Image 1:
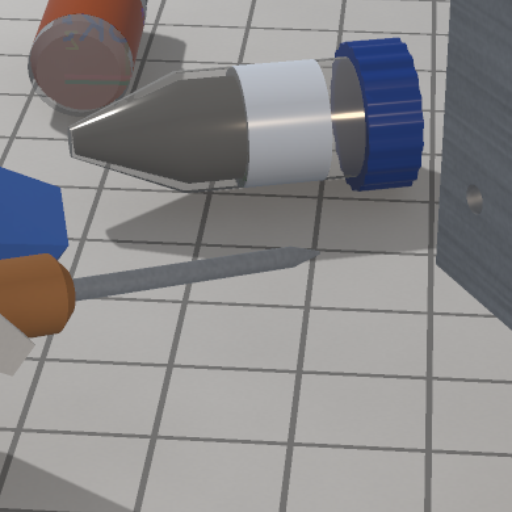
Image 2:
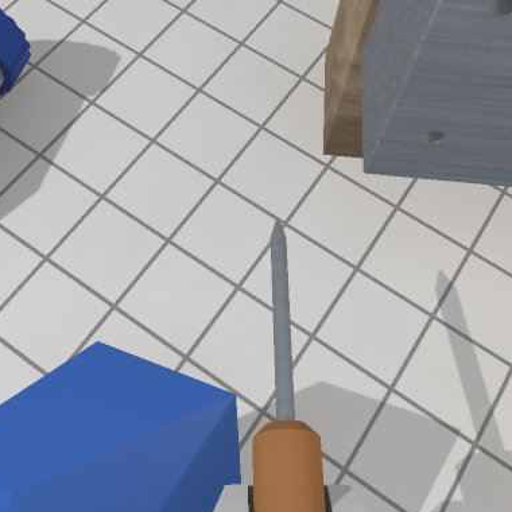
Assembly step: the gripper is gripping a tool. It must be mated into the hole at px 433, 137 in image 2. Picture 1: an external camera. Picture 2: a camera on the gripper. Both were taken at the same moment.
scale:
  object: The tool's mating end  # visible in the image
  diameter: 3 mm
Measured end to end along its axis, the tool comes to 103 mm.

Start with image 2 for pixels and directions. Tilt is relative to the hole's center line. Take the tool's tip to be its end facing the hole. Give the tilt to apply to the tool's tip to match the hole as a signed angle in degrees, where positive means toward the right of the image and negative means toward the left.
+5°
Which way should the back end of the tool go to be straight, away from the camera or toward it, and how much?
Away from the camera, 5 degrees.
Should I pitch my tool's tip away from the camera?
No.
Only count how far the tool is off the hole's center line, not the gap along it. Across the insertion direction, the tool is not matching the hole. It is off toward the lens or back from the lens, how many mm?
Back from the lens, 12.3 mm.
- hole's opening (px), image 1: [474, 199]
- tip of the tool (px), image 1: [319, 252]
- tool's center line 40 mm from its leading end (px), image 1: [59, 292]
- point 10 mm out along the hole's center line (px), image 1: [406, 214]
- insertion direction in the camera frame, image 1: [0.90, -0.20, 0.38]
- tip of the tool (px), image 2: [277, 218]
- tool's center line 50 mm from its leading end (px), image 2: [288, 499]
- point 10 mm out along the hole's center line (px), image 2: [437, 187]
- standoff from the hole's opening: 9.3 mm
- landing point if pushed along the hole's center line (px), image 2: [279, 176]
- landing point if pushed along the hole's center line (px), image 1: [377, 239]
